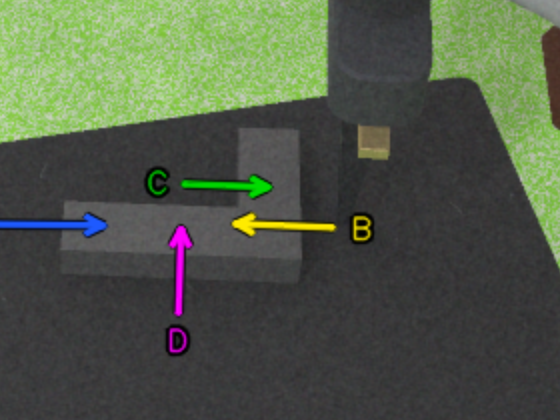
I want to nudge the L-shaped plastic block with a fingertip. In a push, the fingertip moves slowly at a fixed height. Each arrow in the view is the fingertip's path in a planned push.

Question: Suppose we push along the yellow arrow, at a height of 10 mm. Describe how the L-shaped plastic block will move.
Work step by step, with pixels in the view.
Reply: The push goes from (332, 227) to (236, 223).
In the view, it goes mostly left.
The center of mass is at (208, 222).
The push's line passes through the center of mass.
Pushing left, through the center of mass, slides it with almost no turn.
Answer: It slides along with almost no turn.
